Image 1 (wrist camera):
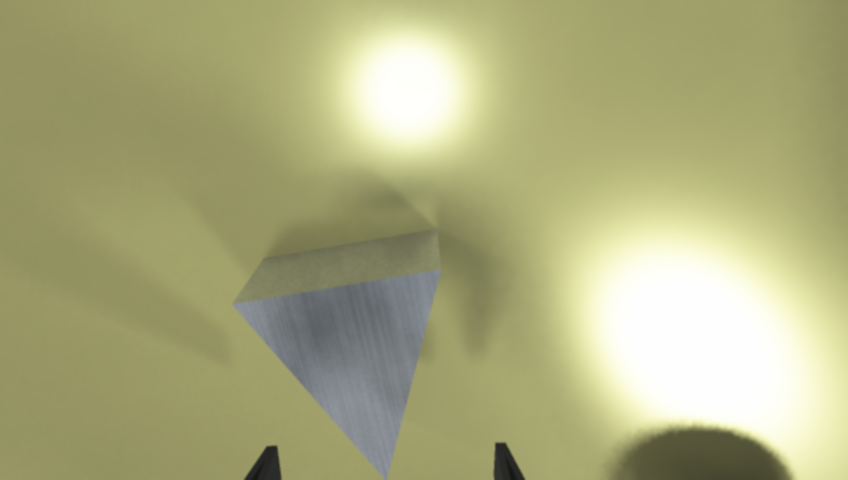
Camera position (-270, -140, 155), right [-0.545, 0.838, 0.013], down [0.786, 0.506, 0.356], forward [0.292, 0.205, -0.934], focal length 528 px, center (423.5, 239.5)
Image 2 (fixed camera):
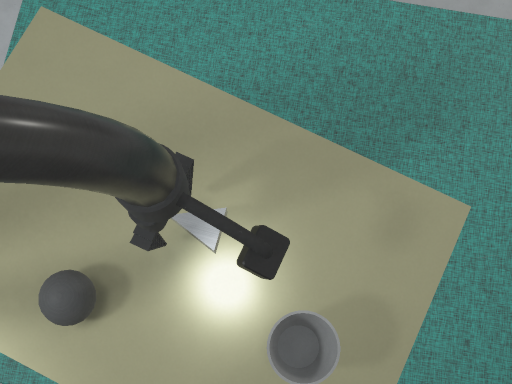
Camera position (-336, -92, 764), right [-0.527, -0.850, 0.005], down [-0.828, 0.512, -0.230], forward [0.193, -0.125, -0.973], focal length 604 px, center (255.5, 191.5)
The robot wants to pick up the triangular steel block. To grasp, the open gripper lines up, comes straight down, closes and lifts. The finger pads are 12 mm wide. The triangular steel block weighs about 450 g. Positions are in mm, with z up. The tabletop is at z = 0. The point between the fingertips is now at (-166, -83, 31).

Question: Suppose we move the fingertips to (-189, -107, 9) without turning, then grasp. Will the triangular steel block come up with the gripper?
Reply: Yes.

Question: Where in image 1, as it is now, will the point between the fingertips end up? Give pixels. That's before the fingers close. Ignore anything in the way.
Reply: (366, 327)
